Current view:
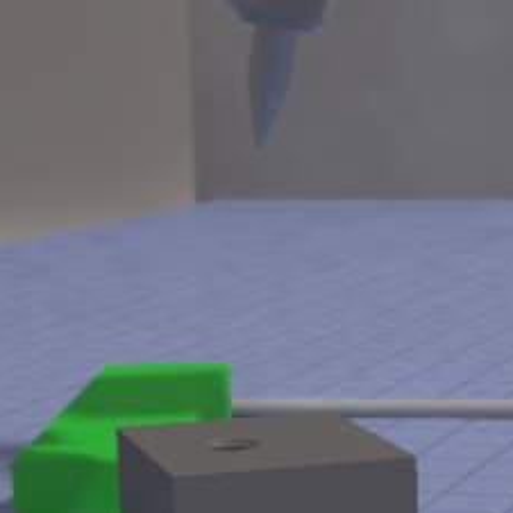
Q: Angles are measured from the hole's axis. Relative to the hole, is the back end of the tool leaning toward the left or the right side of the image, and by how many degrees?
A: Toward the right side, 10 degrees
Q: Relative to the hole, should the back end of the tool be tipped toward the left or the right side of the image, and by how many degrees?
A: Toward the left side, 10 degrees
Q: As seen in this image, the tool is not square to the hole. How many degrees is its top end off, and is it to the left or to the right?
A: 10 degrees, to the right
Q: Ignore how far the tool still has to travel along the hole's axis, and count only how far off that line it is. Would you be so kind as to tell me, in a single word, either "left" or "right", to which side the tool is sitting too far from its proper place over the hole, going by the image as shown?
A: right
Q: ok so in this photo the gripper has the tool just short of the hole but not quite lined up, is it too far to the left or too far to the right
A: too far to the right
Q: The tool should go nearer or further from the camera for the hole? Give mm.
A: Nearer, 16.5 mm.
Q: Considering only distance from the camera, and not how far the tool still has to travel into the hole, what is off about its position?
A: It is too far from the camera
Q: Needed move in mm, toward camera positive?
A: 16.5 mm
